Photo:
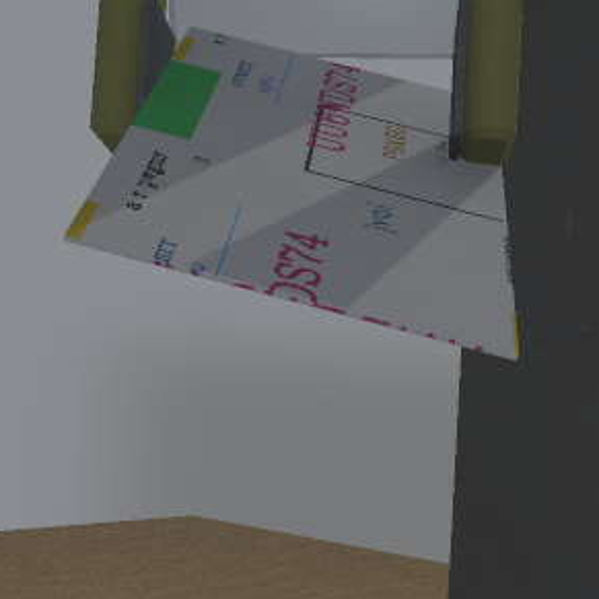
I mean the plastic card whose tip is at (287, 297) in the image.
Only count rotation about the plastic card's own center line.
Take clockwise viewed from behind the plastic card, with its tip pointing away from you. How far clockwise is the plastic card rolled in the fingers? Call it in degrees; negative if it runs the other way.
-14
